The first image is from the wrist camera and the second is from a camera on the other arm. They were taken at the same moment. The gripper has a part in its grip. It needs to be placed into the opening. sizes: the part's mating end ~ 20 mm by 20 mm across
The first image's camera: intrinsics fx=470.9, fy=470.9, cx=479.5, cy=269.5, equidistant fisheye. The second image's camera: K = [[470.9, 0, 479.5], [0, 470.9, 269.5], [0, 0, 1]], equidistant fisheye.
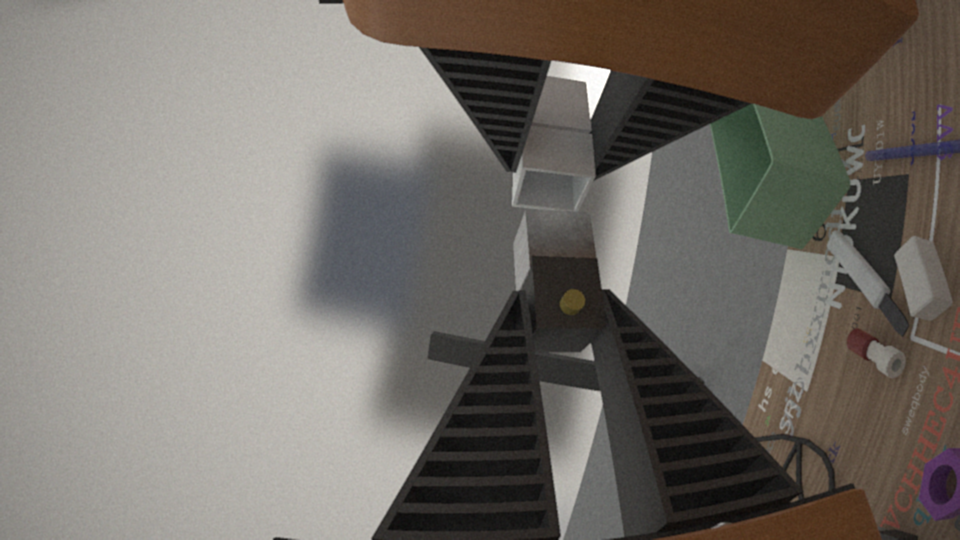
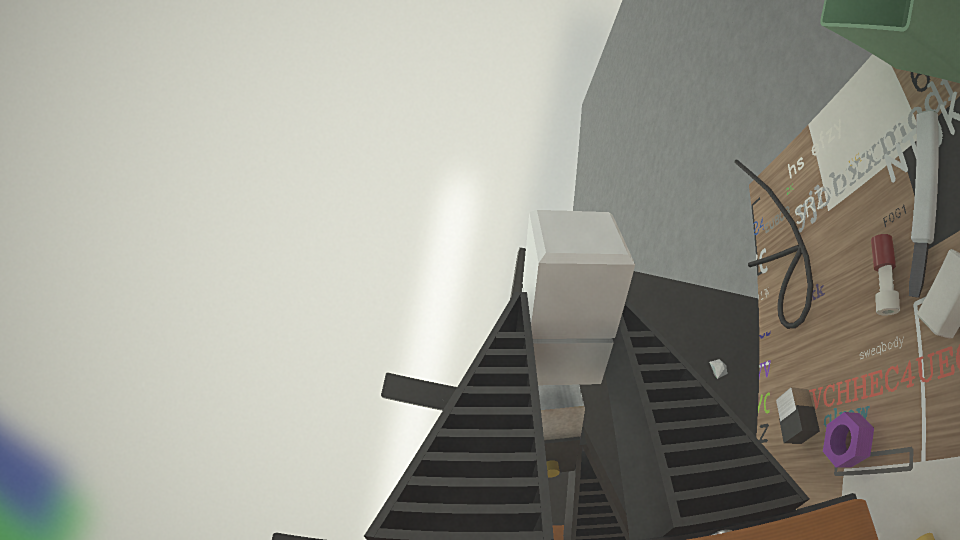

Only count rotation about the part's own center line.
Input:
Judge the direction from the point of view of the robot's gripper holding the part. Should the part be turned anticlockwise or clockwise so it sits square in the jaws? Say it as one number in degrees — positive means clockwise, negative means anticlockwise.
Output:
-5
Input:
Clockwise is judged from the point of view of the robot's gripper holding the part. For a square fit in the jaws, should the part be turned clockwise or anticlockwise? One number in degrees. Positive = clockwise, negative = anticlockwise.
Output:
-5
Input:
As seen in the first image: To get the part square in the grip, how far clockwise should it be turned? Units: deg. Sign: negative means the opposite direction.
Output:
-5
